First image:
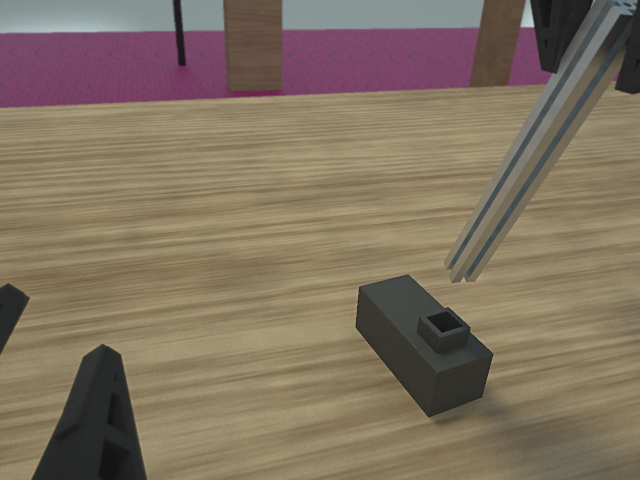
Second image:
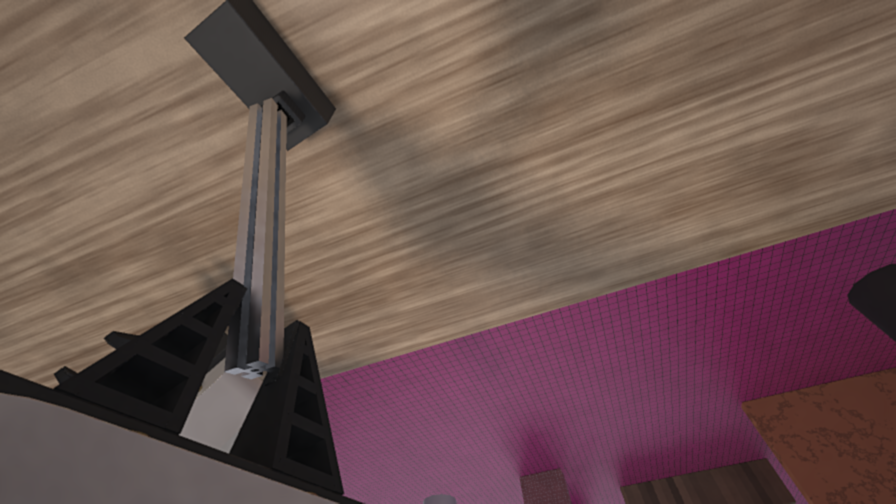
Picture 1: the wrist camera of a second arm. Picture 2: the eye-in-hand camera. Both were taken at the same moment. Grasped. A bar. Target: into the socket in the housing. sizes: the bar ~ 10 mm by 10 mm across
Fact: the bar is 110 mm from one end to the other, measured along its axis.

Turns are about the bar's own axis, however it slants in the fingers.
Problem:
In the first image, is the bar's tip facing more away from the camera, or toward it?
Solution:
Away
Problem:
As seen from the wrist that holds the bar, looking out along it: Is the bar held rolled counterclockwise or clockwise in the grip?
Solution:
Clockwise
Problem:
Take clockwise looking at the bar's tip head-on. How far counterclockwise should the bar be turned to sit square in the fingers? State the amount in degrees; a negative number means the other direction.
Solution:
-21
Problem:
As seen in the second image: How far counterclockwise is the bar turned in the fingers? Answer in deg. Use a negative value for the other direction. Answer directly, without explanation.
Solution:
-21
